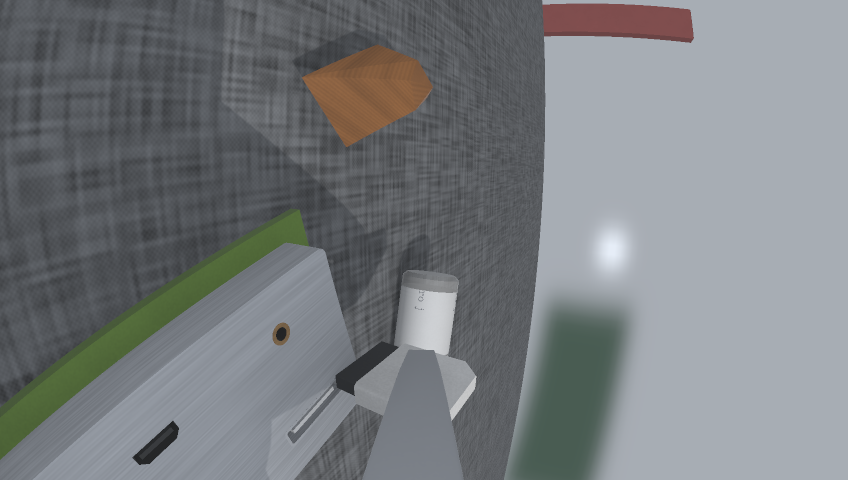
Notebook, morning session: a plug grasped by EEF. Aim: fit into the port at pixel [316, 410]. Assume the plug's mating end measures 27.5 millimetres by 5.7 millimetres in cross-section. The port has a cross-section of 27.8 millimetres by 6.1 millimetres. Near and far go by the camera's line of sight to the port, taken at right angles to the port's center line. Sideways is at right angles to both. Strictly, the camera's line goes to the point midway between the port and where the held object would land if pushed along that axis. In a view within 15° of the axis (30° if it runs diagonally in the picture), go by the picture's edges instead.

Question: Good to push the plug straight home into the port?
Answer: Not yet. Tilt the plug's tail end 2.3 degrees up in the image, pivoting on its leading end. Roll it 12.8 degrees counterclockwise, as seen from its tail end. Shift the plug 2.16 cm down in the image and 1.19 cm closer to the camera. Then guide it straight in.
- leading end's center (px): [360, 363]
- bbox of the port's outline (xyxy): [286, 377, 342, 444]
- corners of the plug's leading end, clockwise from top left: [334, 375], [381, 340], [382, 352], [336, 388]
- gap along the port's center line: 0.18 cm
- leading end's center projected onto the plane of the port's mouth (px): [356, 361]
